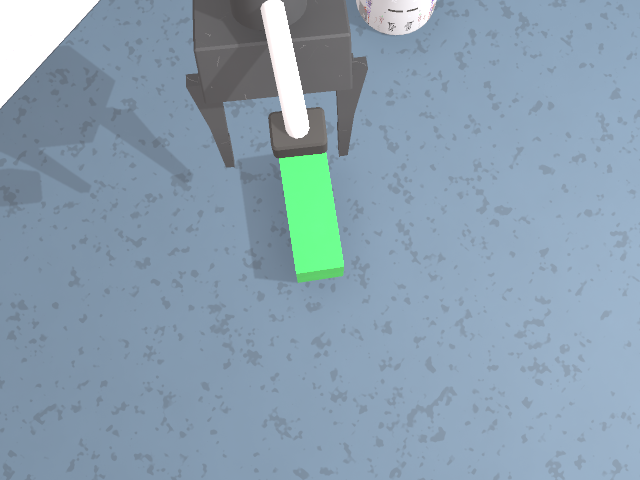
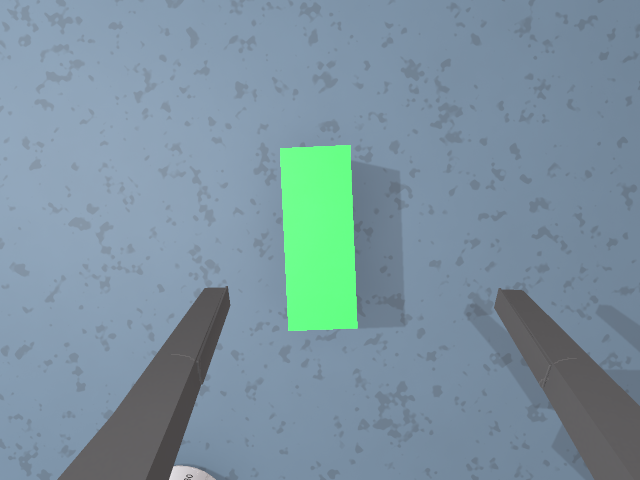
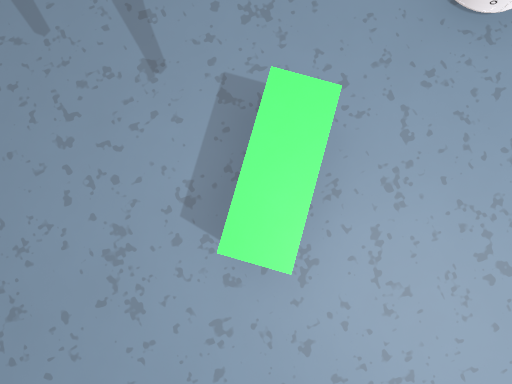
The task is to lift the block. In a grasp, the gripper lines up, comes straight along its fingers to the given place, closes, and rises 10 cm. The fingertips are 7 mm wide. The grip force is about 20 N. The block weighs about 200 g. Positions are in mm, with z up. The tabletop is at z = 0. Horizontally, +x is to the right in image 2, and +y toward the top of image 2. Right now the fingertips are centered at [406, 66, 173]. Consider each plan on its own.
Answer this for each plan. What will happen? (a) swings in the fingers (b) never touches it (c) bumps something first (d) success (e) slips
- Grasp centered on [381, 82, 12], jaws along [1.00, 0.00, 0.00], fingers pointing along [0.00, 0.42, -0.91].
d
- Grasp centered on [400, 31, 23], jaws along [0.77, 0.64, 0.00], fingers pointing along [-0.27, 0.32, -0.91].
e
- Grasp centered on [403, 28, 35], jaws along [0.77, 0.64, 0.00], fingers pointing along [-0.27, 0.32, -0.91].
e
